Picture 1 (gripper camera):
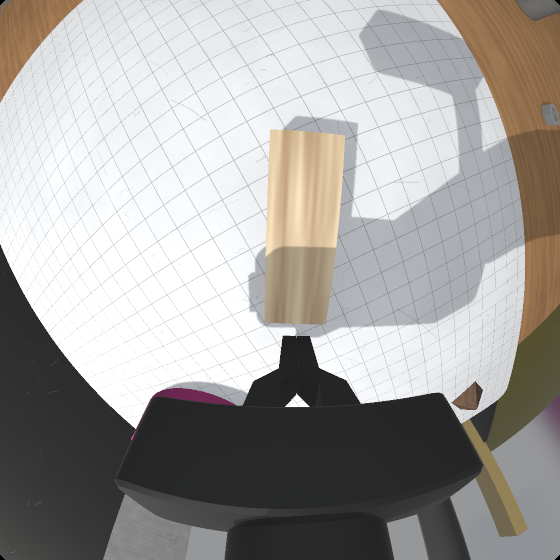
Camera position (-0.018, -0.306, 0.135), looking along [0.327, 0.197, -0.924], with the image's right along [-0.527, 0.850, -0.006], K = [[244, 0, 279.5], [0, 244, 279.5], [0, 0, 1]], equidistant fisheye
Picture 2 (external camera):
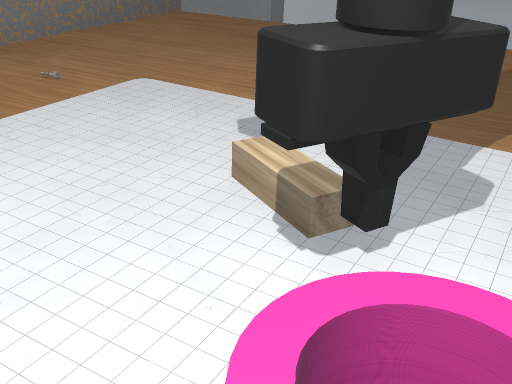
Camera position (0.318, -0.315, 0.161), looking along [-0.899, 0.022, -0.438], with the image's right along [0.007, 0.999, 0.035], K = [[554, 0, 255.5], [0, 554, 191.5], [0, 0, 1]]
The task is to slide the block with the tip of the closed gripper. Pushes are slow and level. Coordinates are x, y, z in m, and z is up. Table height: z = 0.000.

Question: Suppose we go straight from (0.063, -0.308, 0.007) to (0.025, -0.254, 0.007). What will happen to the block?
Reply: It slides, and turns counterclockwise by about 35° (seen from above).
